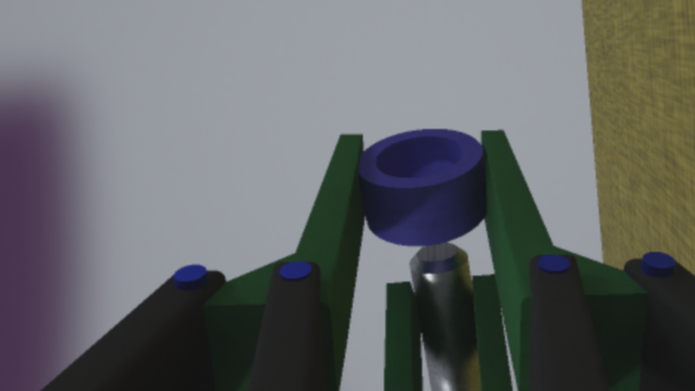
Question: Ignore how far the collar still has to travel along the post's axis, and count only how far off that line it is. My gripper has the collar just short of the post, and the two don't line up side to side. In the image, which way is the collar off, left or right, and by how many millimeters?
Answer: Left, 0.8 mm

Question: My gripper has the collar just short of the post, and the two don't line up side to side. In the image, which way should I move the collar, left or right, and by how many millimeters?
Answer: Right, 0.8 mm

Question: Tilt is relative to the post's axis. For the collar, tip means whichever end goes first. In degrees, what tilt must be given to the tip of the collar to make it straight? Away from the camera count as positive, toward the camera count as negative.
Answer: -9°

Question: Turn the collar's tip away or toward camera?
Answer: toward

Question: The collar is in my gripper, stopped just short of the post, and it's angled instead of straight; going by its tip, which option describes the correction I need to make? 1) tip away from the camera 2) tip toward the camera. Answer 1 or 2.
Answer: 2
